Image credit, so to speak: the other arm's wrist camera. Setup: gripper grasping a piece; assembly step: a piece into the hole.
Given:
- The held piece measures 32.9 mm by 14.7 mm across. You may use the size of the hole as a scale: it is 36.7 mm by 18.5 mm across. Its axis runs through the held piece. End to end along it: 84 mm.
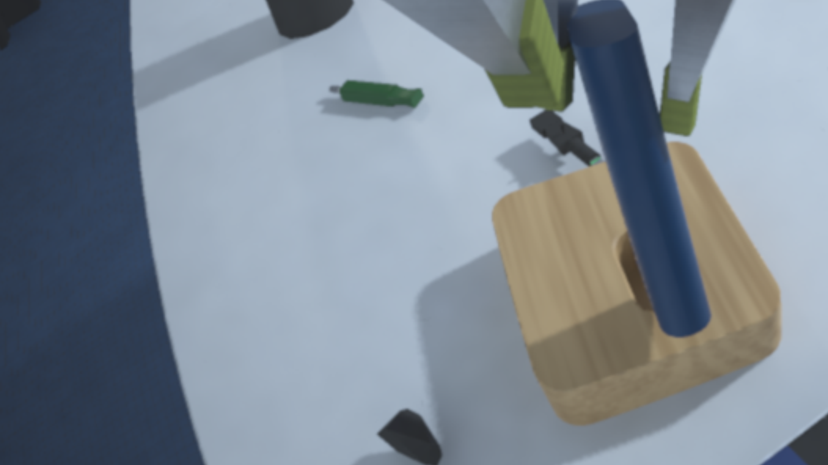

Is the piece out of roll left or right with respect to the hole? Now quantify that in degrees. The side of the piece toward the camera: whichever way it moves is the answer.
left, 4°
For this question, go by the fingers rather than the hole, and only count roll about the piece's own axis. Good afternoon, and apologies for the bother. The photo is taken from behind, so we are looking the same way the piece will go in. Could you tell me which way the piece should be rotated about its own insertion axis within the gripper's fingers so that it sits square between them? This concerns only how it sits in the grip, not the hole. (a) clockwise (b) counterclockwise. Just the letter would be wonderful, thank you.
a
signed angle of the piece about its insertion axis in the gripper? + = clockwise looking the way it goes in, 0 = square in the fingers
-28°
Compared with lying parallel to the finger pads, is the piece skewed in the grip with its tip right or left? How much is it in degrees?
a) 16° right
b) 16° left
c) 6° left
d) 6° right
a
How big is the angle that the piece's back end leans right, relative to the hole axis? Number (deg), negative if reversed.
-4
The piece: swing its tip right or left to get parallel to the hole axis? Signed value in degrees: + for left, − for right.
4
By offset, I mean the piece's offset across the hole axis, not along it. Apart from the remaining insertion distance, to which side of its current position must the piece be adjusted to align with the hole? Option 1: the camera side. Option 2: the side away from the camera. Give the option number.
2
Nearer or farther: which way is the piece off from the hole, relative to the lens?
Nearer
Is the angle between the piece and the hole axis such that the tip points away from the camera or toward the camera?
toward
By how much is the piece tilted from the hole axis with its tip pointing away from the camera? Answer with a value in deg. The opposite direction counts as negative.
-13
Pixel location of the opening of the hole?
x=652, y=265
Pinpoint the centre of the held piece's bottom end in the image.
x=676, y=298
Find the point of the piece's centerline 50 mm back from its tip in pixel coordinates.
x=633, y=149
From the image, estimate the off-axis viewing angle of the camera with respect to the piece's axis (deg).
49°
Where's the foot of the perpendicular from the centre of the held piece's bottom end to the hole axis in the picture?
x=648, y=243
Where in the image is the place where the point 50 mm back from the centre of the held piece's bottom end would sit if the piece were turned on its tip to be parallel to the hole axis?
x=653, y=173
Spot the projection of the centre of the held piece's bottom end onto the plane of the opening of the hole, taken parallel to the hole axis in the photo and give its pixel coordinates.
x=680, y=318
